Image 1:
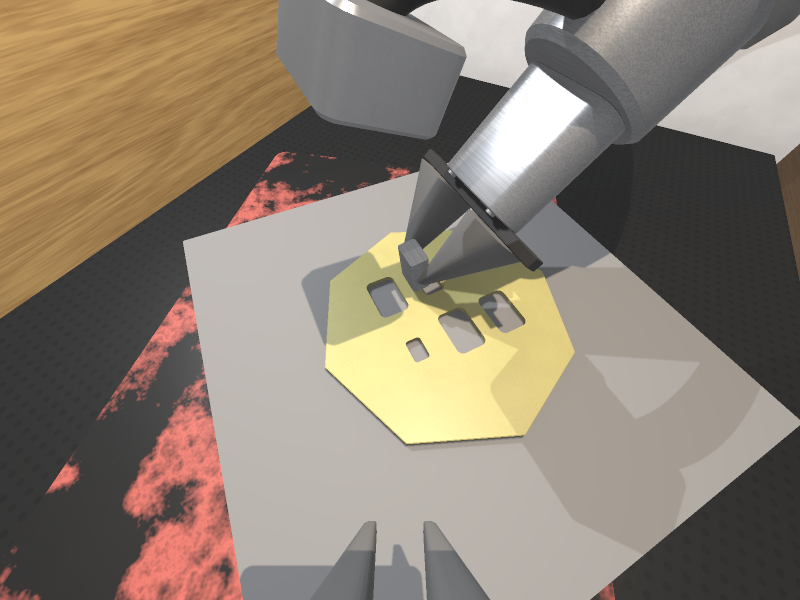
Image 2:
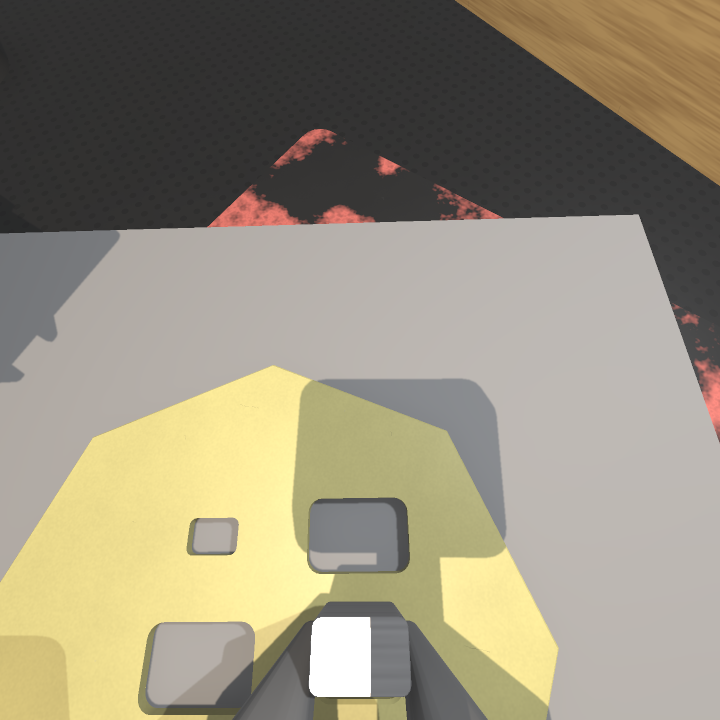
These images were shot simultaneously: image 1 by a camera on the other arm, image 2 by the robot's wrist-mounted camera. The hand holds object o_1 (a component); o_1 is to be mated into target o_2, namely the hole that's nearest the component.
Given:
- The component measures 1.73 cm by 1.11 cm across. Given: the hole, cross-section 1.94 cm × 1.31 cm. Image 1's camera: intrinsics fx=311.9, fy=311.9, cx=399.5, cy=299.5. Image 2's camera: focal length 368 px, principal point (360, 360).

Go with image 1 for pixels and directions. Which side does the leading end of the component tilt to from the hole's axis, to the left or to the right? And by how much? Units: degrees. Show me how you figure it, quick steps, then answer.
Leading end at (415, 278)
20 mm back along its center line: (413, 258)
If it were straight, that would be at (417, 257)
The difference has a component of 4.3 px to the left
At about 1.79 px/mm, that's 4.3 / 1.79 = 2.4 mm
Its rear end leans asin(2.4 / 20) = 7° that way, so its leading end points to the right
So: Right, 7°
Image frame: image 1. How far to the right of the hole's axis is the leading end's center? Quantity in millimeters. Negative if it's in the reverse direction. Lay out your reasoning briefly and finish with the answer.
Leading end at (415, 278), hole at (427, 279)
Gap along the axis ≈ 6.0 mm
Pushed straight in, it lands at (415, 284)
Its miss has a component of 12.1 px to the left
Scale that way ≈ 1.58 px/mm
Offset = 12.1 / 1.58 = 7.7 mm
So: -7.7
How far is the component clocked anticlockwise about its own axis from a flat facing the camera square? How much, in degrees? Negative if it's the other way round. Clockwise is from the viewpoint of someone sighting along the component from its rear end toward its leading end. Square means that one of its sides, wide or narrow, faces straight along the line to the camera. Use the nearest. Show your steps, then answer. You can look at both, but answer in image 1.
Across its leading end, its midline runs from (407, 282) to (423, 275)
Square to the camera, that would run from (406, 279) to (424, 277)
So it's rolled about 22° anticlockwise
So: 22
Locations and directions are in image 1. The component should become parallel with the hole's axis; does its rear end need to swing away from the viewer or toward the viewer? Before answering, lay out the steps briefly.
If it were straight, the component would be seen about 37° from end-on
It's seen about 35° from end-on
Its rear end leans 37 - 35 = 2° toward the viewer, so its leading end points away from the viewer
So: Away
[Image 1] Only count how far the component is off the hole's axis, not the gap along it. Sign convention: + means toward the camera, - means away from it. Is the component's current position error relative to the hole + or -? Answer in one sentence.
The error is +.
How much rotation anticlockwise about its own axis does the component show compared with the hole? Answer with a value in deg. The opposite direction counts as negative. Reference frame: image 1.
-1
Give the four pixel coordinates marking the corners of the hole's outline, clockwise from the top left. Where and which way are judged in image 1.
(411, 272), (429, 265), (444, 287), (426, 295)
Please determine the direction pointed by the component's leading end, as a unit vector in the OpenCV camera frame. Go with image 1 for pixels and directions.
[0.11, 0.52, 0.85]
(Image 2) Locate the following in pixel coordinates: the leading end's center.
(360, 629)
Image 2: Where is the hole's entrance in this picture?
(359, 666)
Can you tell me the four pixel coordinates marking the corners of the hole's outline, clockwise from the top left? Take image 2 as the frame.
(319, 633), (398, 633), (401, 700), (318, 700)
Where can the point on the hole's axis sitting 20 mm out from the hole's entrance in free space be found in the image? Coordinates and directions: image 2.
(356, 710)
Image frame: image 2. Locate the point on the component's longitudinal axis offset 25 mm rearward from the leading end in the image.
(360, 654)
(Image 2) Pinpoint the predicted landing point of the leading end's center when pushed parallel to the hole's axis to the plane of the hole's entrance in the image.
(360, 621)
